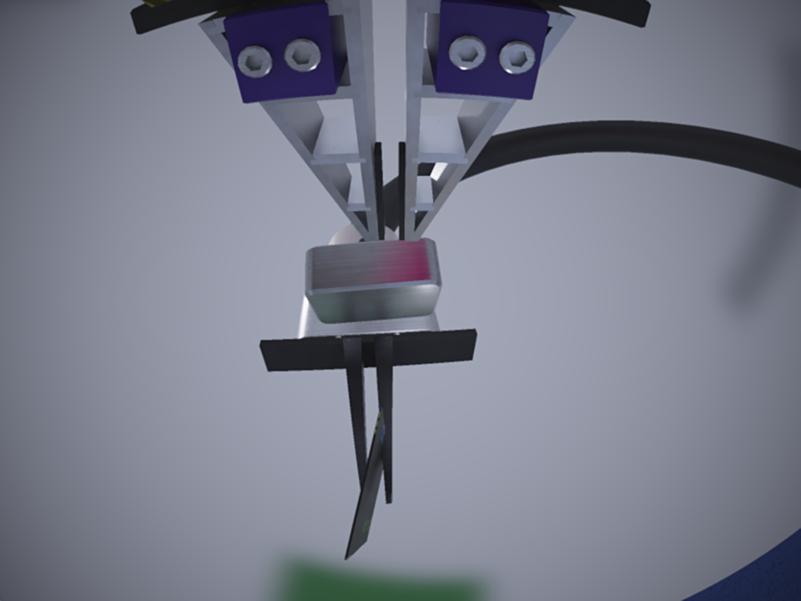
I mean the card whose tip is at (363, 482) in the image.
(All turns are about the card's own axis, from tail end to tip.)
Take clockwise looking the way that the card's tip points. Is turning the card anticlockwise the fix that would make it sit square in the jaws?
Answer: no
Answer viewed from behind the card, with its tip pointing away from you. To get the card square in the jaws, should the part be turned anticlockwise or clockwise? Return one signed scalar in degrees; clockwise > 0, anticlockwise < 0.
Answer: 16
